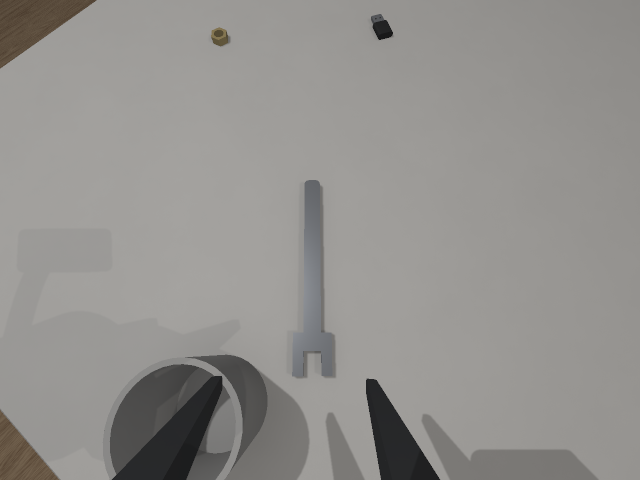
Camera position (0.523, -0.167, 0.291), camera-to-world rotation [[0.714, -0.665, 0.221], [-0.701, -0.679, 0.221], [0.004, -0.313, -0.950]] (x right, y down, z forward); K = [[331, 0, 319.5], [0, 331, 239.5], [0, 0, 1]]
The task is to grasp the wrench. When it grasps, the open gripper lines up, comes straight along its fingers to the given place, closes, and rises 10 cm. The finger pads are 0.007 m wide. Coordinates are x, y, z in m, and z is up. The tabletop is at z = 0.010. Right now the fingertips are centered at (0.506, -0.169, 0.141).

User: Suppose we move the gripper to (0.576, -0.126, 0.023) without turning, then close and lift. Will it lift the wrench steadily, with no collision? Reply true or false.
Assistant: false
